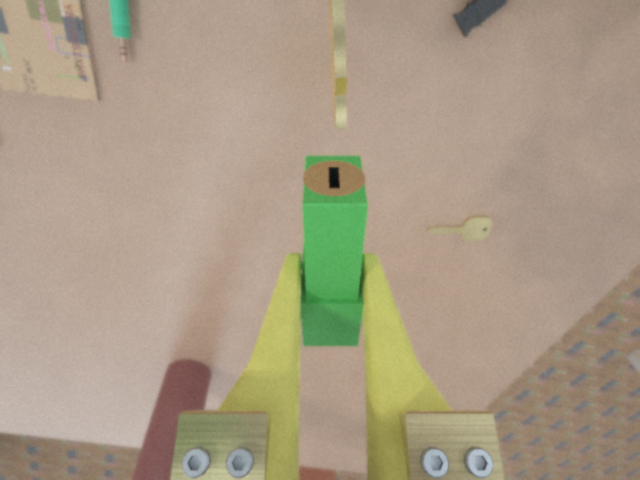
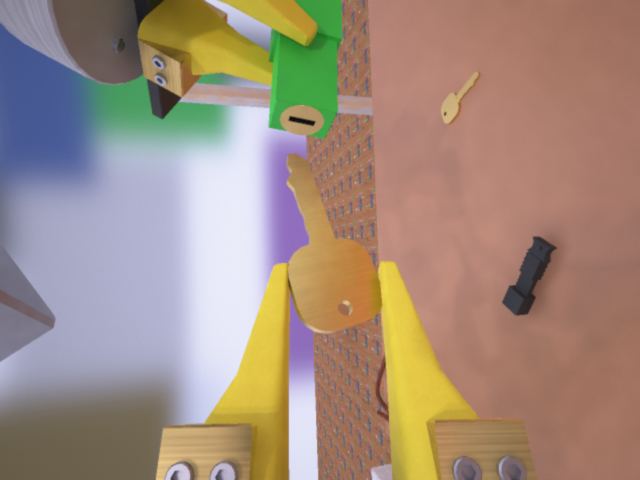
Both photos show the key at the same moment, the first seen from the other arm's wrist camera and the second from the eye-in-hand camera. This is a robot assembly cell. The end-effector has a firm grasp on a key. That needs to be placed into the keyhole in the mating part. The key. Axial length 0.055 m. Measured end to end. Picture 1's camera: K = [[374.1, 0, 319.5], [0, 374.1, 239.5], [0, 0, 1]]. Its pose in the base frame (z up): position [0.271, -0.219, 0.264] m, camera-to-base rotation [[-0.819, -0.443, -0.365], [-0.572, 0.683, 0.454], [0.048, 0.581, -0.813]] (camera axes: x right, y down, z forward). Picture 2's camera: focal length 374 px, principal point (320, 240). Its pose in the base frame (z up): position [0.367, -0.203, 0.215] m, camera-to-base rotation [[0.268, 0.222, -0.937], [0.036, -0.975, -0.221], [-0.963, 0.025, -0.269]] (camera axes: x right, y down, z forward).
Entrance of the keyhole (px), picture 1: (334, 177)
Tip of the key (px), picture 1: (340, 127)
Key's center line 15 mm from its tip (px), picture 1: (337, 41)
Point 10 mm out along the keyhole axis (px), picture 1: (335, 136)
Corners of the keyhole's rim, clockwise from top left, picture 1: (328, 167), (338, 167), (340, 188), (328, 188)
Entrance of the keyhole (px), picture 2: (302, 120)
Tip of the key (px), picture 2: (291, 155)
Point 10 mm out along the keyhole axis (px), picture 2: (301, 146)
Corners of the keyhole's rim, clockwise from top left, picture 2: (289, 115), (315, 121), (313, 126), (288, 120)
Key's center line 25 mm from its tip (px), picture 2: (315, 226)
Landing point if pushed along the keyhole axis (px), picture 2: (292, 120)
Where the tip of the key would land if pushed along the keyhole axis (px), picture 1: (338, 184)
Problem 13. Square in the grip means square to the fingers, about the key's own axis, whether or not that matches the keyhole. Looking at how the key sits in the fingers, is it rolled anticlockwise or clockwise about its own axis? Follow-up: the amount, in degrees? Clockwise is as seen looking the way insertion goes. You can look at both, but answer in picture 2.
13.8 degrees clockwise
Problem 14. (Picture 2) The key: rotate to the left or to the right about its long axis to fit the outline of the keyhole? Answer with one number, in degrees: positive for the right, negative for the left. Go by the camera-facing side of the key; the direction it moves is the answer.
4.0
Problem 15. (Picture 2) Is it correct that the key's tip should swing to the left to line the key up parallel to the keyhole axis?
No
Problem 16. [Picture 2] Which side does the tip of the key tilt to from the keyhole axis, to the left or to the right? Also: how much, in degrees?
18.1 degrees left
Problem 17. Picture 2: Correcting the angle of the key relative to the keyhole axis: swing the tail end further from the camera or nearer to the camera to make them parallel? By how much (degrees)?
0.5 degrees nearer
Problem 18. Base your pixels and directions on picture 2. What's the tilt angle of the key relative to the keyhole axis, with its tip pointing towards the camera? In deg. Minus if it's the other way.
0.5
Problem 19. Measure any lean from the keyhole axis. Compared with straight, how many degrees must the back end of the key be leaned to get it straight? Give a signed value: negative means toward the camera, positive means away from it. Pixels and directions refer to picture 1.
-17.7°
